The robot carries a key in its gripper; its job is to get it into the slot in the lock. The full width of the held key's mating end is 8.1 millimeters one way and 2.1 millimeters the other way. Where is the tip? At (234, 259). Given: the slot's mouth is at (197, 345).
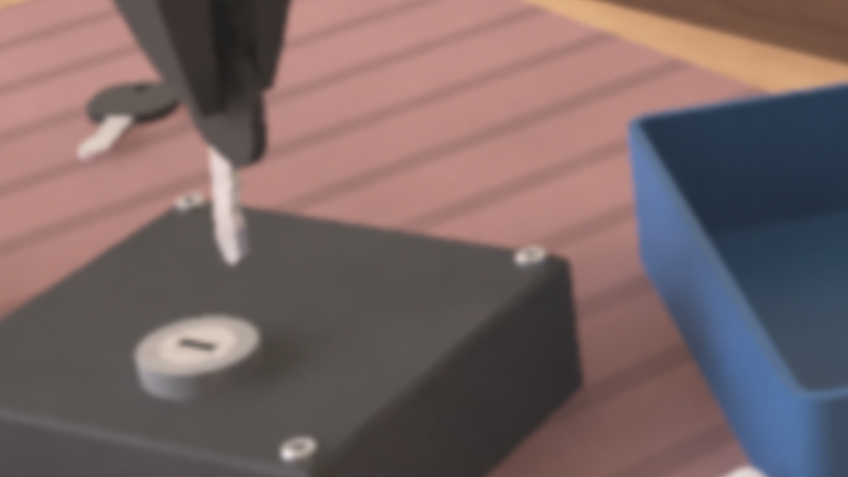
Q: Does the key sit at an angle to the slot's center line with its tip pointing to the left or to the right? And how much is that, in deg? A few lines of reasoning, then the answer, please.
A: Tip at (234, 259)
30 mm back along its center line: (224, 121)
If it were straight, that would be at (205, 110)
The difference has a component of 15.9 px to the right
At about 5.68 px/mm, that's 15.9 / 5.68 = 2.8 mm
Its upper end leans asin(2.8 / 30) = 5° that way, so its tip points to the left
So: 5° left

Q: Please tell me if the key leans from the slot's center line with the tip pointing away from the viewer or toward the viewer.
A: Away

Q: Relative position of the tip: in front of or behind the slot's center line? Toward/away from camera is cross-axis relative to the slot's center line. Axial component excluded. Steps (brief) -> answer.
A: Tip at (234, 259), slot at (197, 345)
Gap along the axis ≈ 11.5 mm
Pushed straight in, it lands at (244, 314)
Its miss has a component of 22.0 px away from the viewer
Scale that way ≈ 2.34 px/mm
Offset = 22.0 / 2.34 = 9.4 mm
So: Behind

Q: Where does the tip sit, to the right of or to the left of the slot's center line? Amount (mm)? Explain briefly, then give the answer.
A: Tip at (234, 259), slot at (197, 345)
Gap along the axis ≈ 11.5 mm
Pushed straight in, it lands at (244, 314)
Its miss has a component of 52.3 px to the right
Scale that way ≈ 5.47 px/mm
Offset = 52.3 / 5.47 = 9.6 mm
So: 9.6 mm right

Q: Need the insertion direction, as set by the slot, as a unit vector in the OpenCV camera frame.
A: [0.05, 0.86, 0.51]

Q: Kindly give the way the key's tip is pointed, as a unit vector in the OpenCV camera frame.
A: [-0.09, 0.77, 0.63]

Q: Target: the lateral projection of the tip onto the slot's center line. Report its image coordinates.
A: (186, 289)

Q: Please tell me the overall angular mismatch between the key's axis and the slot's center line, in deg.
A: 12
